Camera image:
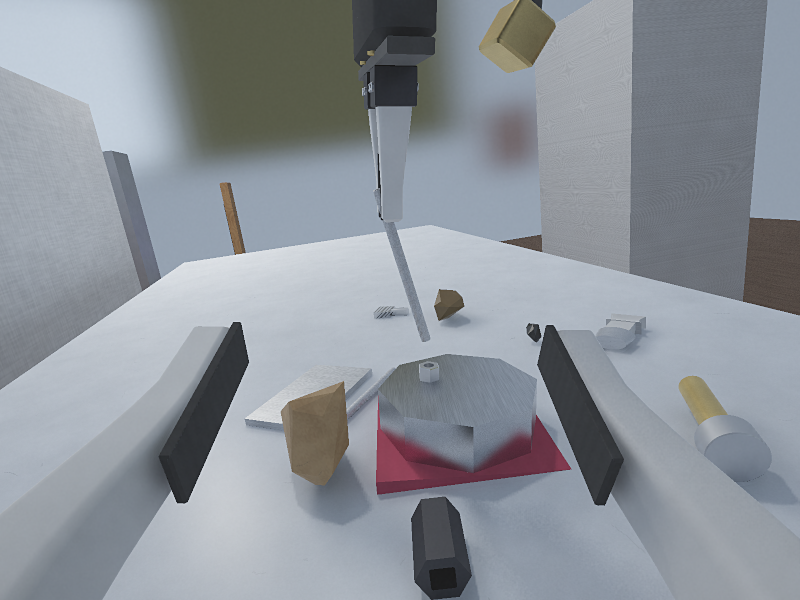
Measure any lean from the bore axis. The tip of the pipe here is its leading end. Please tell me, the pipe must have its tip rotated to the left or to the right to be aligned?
To the left.

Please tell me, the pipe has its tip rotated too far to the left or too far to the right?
Too far to the right.

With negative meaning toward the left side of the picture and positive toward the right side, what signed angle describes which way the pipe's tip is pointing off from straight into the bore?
+14°

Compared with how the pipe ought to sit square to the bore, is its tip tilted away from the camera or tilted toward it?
Away from the camera

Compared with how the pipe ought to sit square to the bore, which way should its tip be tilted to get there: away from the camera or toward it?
Toward it

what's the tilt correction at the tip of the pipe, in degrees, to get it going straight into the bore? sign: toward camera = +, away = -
+8°

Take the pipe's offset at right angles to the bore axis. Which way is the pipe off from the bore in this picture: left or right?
left

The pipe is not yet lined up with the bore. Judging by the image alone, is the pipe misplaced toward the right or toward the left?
Toward the left

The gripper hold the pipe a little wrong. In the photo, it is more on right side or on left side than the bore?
Left side
